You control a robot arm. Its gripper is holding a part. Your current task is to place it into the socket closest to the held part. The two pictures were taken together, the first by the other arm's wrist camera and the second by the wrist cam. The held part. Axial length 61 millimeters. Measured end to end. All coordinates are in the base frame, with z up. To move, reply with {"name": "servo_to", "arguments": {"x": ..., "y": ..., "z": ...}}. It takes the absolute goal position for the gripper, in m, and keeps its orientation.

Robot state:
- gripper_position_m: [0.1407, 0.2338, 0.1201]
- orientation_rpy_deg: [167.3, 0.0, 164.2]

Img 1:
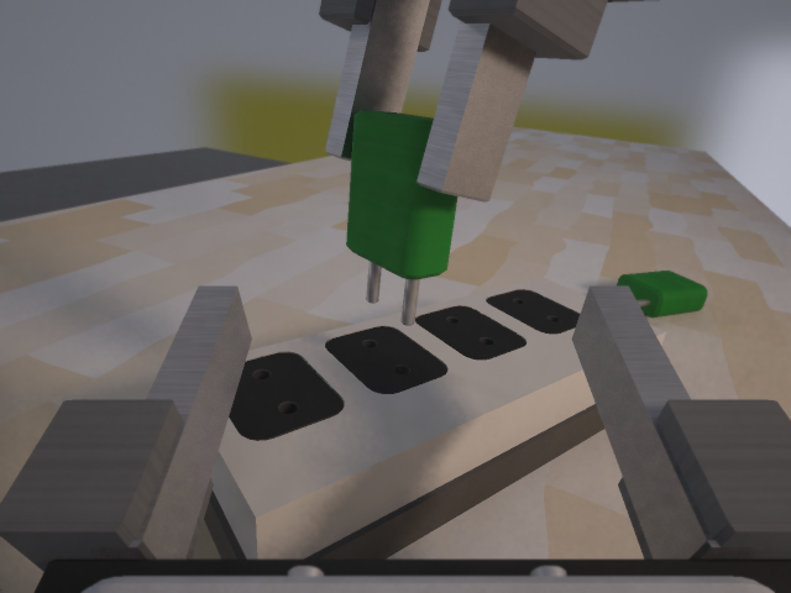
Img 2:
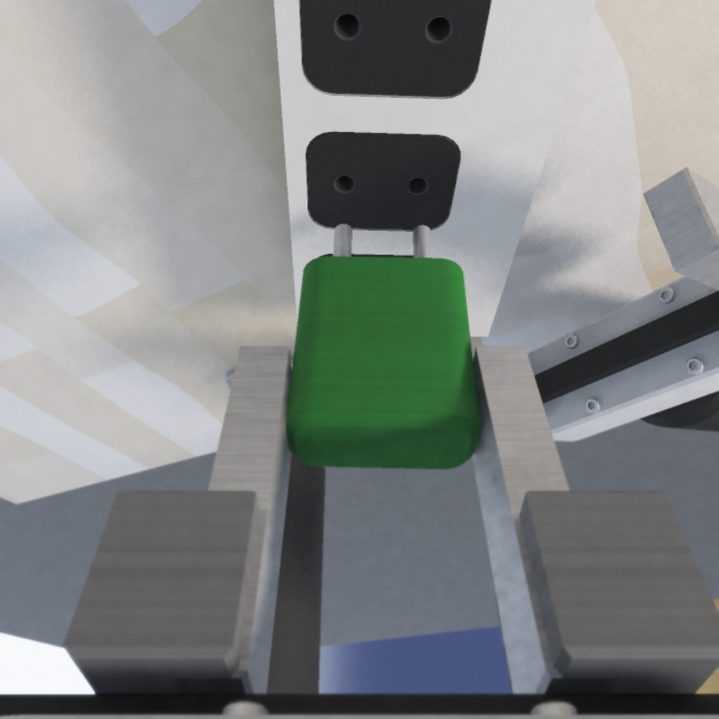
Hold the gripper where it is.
{"name": "servo_to", "arguments": {"x": 0.1407, "y": 0.2338, "z": 0.1201}}

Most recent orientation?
[167.3, 0.0, 164.2]

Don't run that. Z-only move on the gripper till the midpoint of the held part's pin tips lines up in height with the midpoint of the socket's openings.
{"name": "servo_to", "arguments": {"x": 0.1407, "y": 0.2338, "z": 0.1033}}
